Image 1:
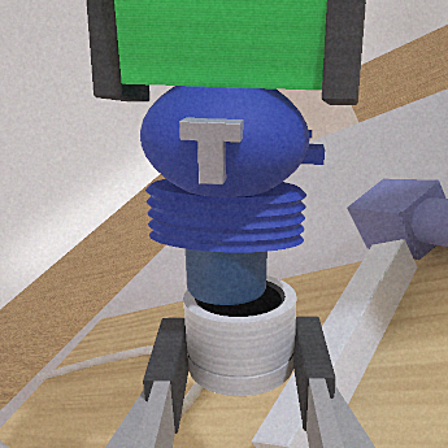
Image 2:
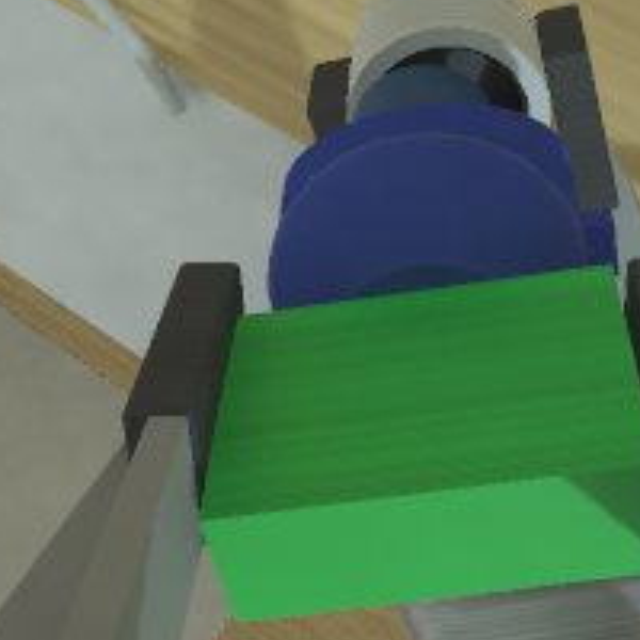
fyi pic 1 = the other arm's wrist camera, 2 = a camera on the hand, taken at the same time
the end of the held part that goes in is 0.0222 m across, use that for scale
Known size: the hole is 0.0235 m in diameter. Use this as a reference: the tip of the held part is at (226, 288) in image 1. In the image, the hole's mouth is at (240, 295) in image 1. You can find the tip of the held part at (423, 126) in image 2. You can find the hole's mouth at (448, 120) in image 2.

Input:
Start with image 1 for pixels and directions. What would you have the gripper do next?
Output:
Move the held part 3.7 mm right and 0.9 mm closer to the camera. Then push it straight in.
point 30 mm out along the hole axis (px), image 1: (238, 189)
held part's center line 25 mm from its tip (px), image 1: (226, 200)
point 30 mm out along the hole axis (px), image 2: (451, 231)
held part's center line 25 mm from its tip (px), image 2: (426, 215)
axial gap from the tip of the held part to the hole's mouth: 1.8 mm
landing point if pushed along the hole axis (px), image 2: (423, 120)
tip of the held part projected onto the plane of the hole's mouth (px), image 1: (226, 294)
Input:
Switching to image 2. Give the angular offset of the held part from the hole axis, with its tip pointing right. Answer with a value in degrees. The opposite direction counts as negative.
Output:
-1
